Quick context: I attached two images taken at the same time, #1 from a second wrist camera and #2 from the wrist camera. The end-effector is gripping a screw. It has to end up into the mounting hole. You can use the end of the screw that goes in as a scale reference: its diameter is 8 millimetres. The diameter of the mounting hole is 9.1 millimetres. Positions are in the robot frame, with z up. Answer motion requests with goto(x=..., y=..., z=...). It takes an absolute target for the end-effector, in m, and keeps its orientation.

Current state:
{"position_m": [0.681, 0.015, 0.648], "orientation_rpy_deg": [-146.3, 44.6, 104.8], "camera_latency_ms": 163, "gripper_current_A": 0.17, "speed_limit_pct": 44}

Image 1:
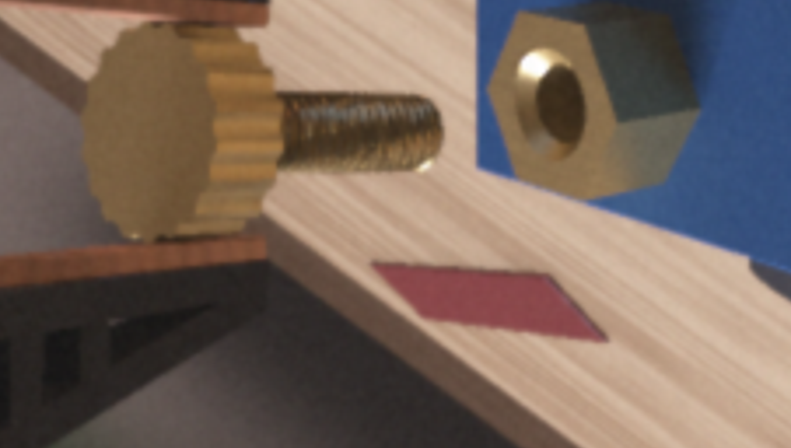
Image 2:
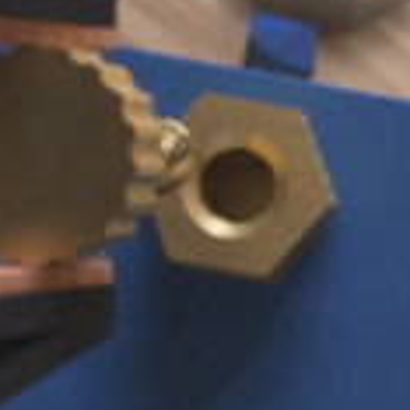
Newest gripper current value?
0.17 A
